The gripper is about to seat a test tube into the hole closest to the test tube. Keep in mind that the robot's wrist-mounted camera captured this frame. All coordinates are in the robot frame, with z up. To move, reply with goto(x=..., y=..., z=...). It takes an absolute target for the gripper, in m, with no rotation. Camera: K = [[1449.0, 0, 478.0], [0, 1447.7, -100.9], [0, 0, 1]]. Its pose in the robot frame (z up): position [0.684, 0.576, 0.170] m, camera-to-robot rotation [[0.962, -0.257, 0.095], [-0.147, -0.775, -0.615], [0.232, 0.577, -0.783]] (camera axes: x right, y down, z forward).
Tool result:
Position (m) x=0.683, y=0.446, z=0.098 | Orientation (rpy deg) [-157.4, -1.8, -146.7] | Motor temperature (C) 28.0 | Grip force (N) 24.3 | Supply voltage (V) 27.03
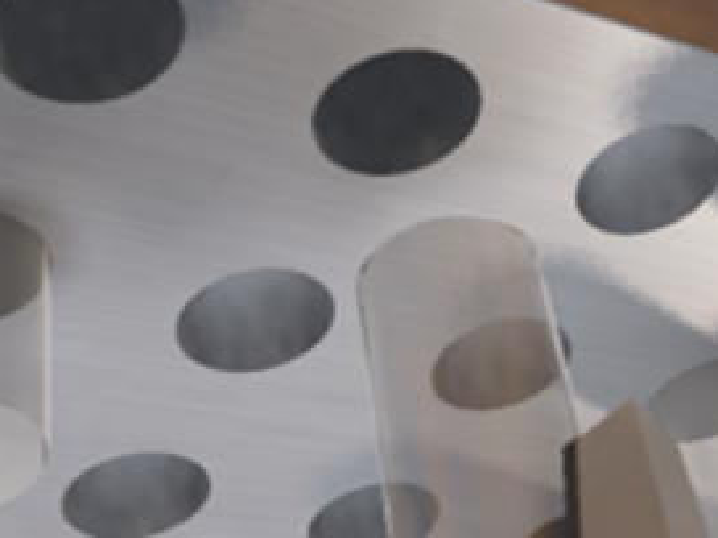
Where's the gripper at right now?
x=0.683, y=0.446, z=0.098
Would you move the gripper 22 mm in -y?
goto(x=0.683, y=0.424, z=0.098)
